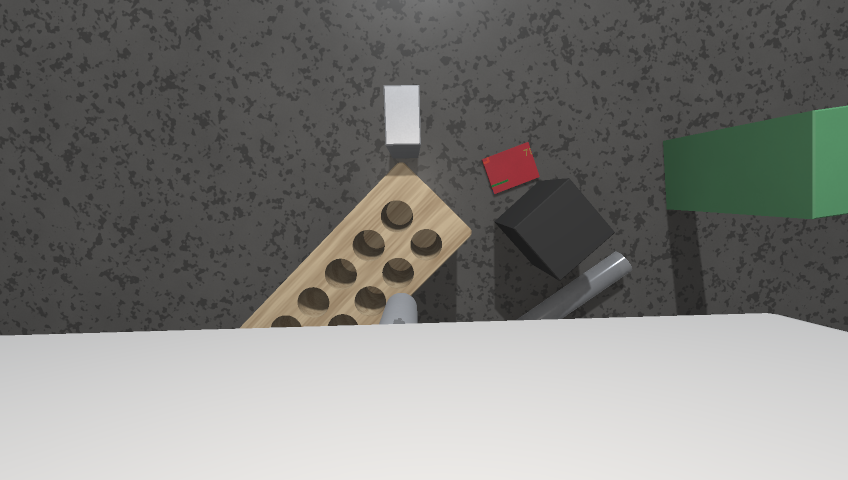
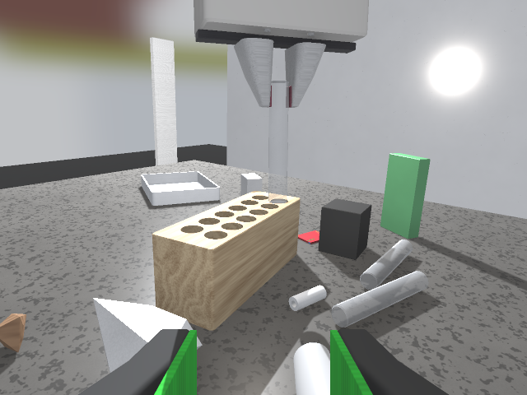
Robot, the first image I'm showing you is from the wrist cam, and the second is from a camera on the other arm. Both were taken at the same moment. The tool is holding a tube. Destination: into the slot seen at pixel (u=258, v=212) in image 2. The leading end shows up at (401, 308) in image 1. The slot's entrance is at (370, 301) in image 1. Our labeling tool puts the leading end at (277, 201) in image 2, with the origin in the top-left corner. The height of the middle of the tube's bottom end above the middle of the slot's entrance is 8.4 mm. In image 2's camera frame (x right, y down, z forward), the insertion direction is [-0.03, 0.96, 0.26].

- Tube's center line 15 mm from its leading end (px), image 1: (400, 315)
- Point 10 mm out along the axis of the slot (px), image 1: (368, 307)
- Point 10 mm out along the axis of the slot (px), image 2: (259, 200)
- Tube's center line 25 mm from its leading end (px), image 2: (278, 172)
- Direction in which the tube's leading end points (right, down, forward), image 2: [0.00, 0.98, 0.19]
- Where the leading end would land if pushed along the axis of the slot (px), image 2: (277, 211)
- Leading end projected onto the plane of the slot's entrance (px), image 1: (401, 303)
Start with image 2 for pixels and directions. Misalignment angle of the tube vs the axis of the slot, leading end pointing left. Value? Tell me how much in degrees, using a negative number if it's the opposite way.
-2
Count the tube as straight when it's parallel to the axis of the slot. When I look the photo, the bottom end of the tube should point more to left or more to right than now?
left
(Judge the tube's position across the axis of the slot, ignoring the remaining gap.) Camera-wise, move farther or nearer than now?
Nearer
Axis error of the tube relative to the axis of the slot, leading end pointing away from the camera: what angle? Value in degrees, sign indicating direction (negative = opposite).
-5
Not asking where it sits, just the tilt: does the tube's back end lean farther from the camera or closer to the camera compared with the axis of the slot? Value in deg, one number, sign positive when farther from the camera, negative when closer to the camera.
+5
